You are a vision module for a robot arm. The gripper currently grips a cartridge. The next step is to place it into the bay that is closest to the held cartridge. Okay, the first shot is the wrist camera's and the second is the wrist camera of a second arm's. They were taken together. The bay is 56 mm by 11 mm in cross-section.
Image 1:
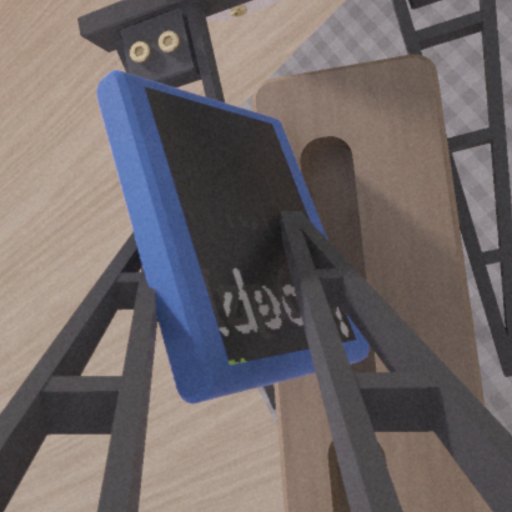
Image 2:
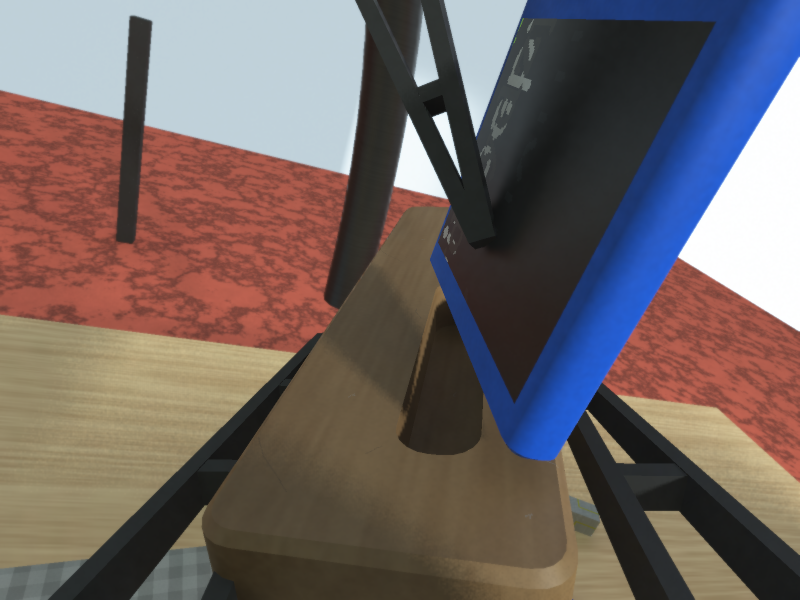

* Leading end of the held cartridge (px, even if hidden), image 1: x=310, y=232
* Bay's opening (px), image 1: x=337, y=269
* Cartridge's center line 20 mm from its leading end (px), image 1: x=253, y=228
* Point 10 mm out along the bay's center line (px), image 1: x=329, y=268
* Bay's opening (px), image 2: x=452, y=343
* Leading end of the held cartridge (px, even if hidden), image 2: x=474, y=335
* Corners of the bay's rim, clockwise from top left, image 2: x=437, y=281, x=488, y=284, x=480, y=458, x=389, y=449
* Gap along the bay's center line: 5.8 mm
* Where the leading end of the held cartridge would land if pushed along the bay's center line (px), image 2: x=473, y=368
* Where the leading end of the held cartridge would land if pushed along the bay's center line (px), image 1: x=315, y=234

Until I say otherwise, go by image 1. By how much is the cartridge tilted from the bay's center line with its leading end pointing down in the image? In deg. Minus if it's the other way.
-1

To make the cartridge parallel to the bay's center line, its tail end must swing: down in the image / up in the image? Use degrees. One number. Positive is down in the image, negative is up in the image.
-1

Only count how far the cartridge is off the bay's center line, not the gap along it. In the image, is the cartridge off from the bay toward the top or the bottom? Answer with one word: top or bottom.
top

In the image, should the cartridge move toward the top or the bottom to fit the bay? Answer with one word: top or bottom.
bottom

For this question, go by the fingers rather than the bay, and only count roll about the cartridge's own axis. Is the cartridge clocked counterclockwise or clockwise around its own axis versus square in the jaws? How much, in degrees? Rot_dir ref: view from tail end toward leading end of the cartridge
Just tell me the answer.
20° counterclockwise

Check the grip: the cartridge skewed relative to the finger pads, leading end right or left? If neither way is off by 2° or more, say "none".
Right

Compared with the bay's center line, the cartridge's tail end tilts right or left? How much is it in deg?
19° left

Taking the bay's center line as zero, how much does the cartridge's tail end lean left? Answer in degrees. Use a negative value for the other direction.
19

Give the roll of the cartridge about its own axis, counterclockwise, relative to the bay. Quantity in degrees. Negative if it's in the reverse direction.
17

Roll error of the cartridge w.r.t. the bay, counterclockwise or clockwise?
Counterclockwise

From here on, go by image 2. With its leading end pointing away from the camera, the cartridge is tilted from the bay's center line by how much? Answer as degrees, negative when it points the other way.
1
